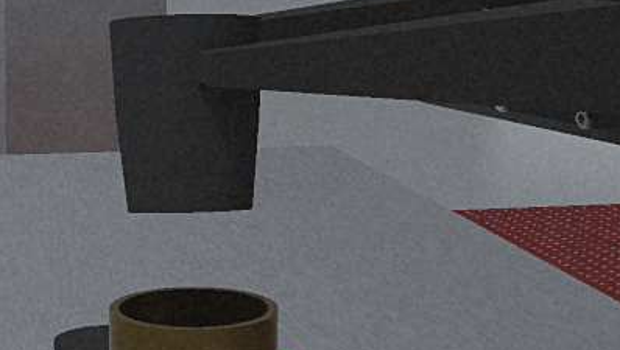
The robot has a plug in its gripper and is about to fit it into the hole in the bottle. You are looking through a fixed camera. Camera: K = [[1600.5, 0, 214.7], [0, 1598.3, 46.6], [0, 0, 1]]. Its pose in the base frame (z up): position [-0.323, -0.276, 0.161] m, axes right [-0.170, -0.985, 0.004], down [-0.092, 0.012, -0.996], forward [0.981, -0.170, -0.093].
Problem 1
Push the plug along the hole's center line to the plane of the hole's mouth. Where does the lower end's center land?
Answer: [190, 299]

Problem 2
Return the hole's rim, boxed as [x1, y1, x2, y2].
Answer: [118, 289, 268, 327]

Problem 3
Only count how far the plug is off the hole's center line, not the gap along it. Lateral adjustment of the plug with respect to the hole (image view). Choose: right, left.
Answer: Right

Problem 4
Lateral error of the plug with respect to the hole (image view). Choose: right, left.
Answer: Left

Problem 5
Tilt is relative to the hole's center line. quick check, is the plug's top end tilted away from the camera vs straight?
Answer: yes

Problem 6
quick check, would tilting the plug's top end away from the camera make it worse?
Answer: yes

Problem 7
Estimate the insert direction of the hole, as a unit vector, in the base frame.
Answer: [0.00, 0.00, -1.00]

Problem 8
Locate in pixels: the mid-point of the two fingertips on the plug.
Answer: [164, 59]

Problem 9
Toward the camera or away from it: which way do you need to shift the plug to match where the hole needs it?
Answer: Toward

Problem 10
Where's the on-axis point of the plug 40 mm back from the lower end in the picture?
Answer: [185, 31]

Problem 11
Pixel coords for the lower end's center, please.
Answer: [190, 210]

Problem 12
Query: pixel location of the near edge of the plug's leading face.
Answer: [190, 212]

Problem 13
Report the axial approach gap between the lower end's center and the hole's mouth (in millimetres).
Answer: 20.2 mm

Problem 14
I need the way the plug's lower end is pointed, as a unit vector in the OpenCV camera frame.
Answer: [0.03, 1.00, -0.07]

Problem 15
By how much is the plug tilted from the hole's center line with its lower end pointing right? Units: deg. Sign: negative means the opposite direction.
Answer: 2

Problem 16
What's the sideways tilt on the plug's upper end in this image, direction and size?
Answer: Left, 2°

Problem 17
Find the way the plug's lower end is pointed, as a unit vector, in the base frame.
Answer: [-0.16, 0.00, -0.99]

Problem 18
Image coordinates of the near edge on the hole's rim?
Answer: [193, 327]

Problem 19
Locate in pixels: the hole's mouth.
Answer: [193, 307]

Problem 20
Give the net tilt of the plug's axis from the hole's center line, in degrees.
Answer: 9°
